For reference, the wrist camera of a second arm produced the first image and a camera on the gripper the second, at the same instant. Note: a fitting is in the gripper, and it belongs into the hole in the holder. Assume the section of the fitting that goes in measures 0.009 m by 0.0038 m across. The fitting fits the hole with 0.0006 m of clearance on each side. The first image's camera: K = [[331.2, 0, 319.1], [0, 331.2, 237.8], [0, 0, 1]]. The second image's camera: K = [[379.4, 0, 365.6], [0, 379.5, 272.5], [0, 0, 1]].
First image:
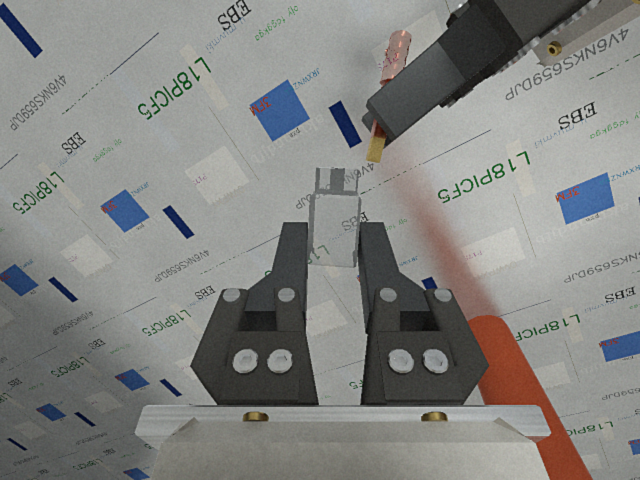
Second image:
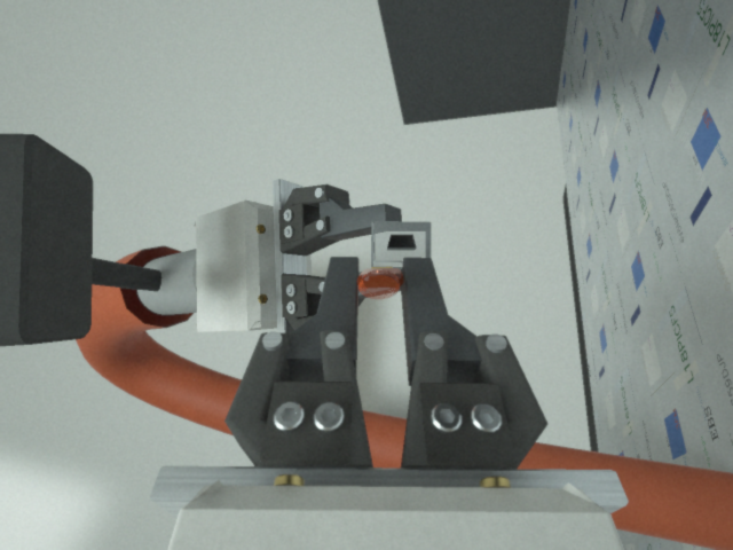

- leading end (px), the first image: [372, 161]
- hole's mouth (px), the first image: [338, 168]
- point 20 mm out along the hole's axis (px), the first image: [341, 107]
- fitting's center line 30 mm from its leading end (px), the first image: [394, 63]
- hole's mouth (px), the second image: [401, 241]
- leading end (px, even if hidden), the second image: [382, 272]
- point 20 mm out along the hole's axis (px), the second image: [404, 232]
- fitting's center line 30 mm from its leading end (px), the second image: [379, 283]
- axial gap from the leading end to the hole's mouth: 3 mm
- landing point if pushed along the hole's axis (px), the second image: [382, 272]
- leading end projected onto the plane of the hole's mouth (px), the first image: [371, 170]
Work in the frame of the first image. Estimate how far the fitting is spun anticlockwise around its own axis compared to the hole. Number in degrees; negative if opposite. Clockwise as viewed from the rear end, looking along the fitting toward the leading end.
2.7
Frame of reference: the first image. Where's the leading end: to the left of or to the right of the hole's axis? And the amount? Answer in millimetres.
right, 11 mm
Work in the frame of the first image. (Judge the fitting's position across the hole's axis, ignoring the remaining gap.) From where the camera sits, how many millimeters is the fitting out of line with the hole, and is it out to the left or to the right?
11 mm, to the right
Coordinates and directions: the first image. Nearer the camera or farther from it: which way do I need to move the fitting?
Farther from it.
